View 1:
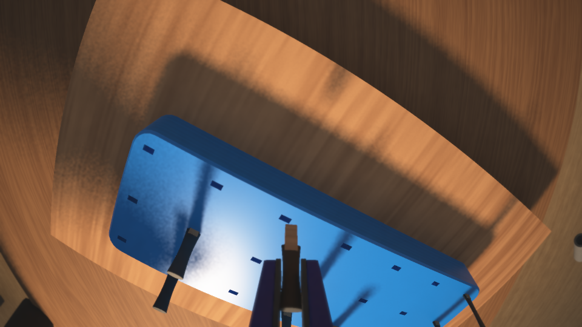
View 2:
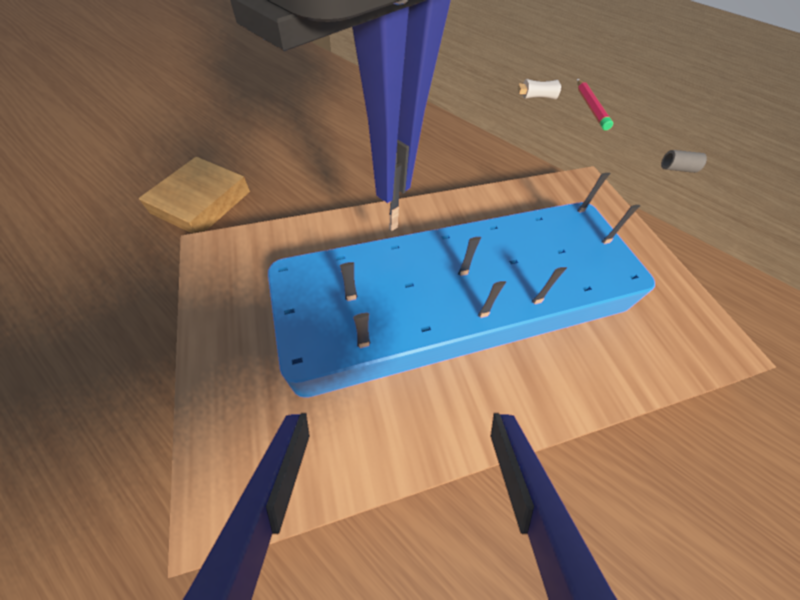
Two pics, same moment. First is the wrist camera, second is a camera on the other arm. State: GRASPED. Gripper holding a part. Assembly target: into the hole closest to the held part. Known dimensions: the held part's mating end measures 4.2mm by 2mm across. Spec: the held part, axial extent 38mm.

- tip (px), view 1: (291, 226)
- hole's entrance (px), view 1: (285, 219)
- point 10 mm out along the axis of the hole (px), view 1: (284, 234)
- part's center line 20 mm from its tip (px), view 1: (291, 264)
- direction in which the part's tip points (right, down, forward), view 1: [0.00, -0.41, 0.91]
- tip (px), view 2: (393, 228)
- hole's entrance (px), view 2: (394, 247)
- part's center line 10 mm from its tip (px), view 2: (394, 213)
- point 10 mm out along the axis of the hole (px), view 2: (395, 234)
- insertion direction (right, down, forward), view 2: [-0.05, 0.53, 0.85]
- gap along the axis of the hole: 10 mm
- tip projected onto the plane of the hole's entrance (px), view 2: (392, 241)
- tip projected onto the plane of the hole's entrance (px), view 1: (291, 210)
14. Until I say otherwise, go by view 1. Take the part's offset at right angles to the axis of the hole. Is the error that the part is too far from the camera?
No
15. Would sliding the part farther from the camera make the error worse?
No
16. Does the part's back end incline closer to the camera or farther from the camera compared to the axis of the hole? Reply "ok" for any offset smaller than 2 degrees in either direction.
ok
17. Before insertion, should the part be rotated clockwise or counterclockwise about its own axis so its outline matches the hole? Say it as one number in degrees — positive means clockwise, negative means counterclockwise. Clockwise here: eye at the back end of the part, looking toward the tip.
24
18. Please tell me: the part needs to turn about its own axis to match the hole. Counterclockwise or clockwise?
clockwise
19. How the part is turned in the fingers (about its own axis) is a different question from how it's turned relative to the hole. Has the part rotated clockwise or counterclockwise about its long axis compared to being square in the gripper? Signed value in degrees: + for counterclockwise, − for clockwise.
-6
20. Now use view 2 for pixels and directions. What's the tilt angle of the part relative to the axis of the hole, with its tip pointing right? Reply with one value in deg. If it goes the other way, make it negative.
0
